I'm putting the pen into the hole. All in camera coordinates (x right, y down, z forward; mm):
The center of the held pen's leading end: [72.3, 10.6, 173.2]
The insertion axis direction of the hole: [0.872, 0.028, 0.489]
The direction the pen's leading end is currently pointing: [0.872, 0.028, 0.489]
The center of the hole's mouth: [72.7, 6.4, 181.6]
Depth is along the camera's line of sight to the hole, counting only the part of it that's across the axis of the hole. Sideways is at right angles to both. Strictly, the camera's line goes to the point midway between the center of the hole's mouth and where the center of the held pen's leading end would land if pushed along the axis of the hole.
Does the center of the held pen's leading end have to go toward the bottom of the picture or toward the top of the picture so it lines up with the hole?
up
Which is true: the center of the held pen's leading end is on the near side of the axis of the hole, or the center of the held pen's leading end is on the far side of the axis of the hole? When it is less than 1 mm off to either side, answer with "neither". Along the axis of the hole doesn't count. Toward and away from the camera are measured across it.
near side
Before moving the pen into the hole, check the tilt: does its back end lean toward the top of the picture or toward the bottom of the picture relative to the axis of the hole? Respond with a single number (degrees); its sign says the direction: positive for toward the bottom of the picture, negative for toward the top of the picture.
0
